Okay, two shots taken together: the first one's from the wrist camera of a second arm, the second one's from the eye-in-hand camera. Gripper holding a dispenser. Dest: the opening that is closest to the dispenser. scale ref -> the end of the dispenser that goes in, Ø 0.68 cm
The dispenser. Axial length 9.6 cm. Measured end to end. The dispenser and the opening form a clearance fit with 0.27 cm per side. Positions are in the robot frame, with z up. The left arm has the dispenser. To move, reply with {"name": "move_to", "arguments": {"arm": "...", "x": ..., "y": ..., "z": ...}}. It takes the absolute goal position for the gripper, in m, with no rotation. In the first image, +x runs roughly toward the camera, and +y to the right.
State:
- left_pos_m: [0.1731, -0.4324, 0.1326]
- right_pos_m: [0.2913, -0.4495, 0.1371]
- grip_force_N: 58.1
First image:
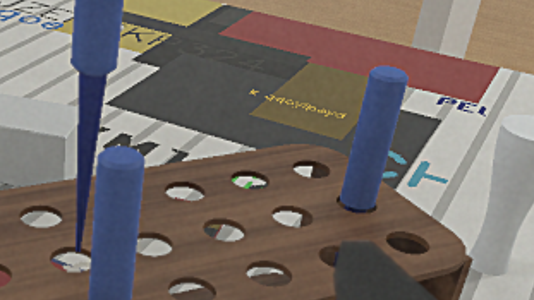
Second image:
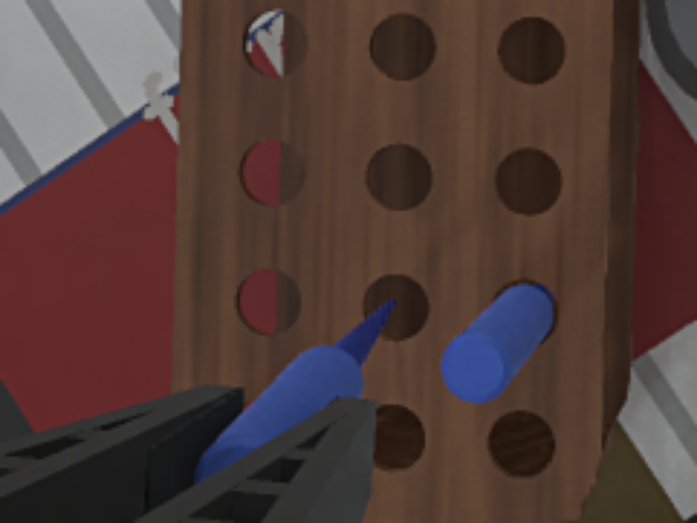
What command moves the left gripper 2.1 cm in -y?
{"name": "move_to", "arguments": {"arm": "left", "x": 0.1731, "y": -0.4534, "z": 0.1326}}
